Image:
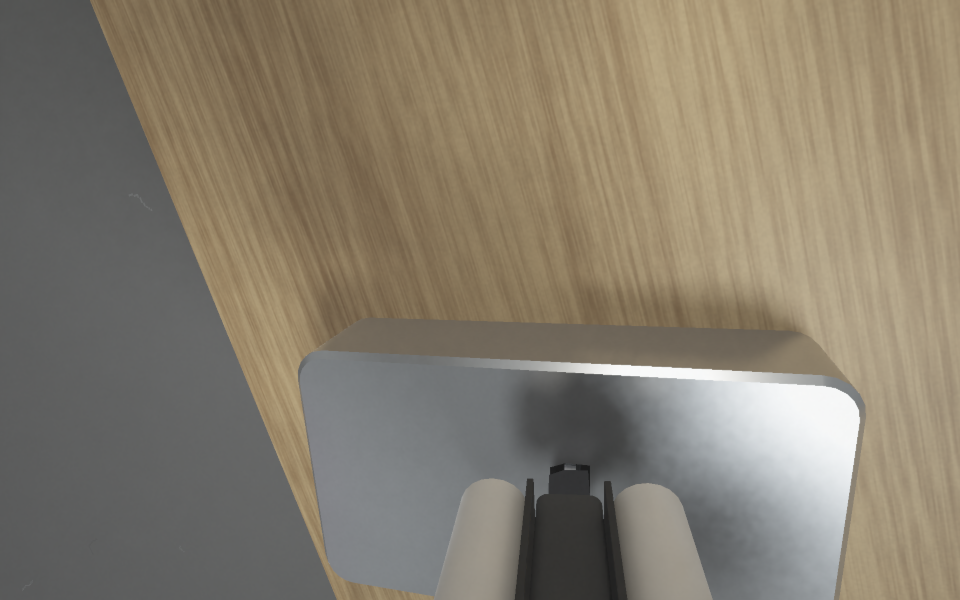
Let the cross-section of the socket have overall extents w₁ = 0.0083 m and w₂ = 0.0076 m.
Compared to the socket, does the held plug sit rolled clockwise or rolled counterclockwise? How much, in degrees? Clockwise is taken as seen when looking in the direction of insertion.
0°
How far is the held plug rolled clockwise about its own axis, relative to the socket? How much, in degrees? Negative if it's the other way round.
0
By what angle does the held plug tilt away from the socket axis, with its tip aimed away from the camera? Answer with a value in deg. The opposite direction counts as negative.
1
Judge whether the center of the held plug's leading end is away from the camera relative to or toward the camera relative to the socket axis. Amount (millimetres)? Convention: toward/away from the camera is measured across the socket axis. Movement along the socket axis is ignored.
0 mm
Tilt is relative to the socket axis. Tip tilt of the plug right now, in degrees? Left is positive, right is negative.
+7°
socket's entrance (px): (569, 482)
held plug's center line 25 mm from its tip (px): (570, 588)
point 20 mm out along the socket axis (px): (555, 554)
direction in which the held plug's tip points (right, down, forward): [0.14, -0.29, 0.95]
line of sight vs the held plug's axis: 35°
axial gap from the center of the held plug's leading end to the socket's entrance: 2 mm
